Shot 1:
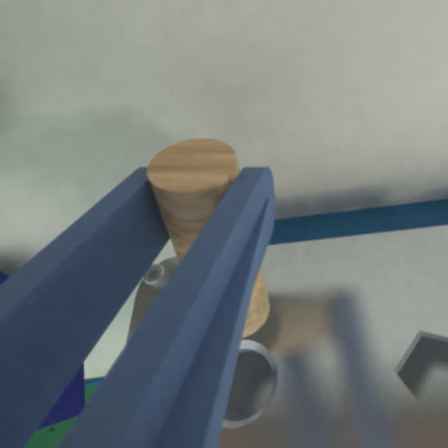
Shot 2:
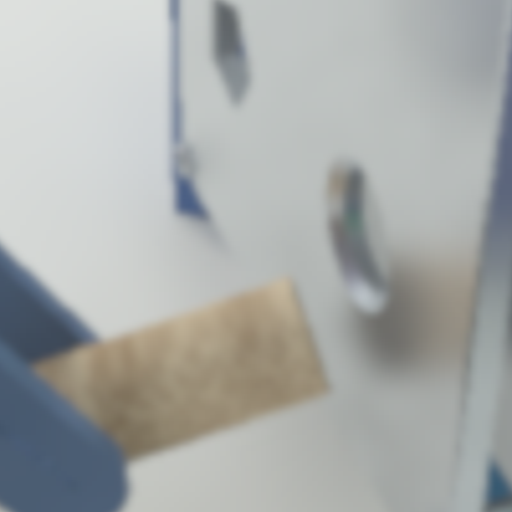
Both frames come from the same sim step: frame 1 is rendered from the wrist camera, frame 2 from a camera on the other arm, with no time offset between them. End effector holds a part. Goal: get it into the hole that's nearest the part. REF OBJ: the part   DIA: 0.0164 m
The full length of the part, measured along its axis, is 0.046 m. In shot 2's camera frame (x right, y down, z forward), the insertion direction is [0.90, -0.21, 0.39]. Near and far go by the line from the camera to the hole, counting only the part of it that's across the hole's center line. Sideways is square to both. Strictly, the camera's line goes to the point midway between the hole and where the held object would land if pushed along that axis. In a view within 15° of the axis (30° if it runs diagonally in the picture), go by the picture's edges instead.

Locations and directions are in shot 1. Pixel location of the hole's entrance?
(236, 382)
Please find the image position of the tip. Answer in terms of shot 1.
(235, 311)
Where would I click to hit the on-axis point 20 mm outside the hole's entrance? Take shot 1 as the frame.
(196, 362)
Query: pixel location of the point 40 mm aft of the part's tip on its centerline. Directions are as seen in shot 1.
(199, 186)
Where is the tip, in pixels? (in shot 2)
(309, 335)
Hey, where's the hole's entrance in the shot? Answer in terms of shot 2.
(356, 233)
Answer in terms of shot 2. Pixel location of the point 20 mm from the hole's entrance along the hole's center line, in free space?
(206, 265)
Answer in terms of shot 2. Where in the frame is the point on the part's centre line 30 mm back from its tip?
(93, 410)
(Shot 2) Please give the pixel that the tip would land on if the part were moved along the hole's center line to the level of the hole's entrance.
(349, 326)
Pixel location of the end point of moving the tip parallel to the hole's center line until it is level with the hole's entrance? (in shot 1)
(244, 318)
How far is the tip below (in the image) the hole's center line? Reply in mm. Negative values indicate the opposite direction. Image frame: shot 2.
11.5
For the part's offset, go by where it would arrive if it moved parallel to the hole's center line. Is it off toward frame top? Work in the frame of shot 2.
No
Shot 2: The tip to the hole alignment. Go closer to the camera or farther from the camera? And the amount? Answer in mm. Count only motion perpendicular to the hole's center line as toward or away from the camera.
closer, 10.6 mm
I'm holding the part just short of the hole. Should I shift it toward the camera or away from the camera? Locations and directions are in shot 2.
I should shift it toward the camera.
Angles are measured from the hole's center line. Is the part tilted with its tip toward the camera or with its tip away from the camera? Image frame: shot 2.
It's tilted 20.6° with its tip toward the camera.
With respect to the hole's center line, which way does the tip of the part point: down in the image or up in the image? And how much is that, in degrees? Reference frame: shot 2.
up, 6.8°
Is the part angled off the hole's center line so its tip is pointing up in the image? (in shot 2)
yes
